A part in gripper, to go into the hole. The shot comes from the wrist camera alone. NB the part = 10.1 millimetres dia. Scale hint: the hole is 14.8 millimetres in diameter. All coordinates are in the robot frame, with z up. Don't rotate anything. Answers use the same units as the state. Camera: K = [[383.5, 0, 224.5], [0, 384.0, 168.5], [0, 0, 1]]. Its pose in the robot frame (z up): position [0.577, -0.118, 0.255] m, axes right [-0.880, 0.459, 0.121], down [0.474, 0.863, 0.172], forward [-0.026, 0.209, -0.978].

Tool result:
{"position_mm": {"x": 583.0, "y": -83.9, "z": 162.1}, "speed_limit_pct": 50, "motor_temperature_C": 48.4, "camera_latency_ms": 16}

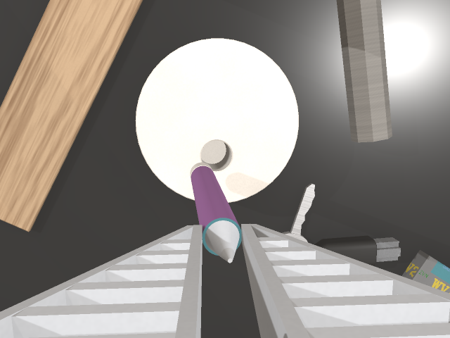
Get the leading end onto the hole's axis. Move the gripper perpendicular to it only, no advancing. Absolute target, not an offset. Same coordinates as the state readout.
{"x": 573.1, "y": -85.6, "z": 162.1}
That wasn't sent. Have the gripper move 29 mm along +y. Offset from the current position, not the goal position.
{"x": 0.0, "y": 29.0, "z": 0.0}
